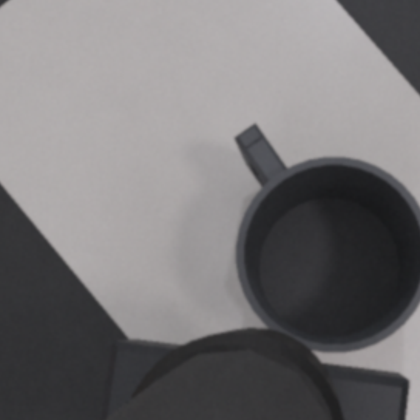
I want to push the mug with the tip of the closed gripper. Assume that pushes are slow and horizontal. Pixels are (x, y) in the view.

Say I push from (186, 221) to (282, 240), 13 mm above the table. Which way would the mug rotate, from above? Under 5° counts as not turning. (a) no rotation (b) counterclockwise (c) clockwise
a
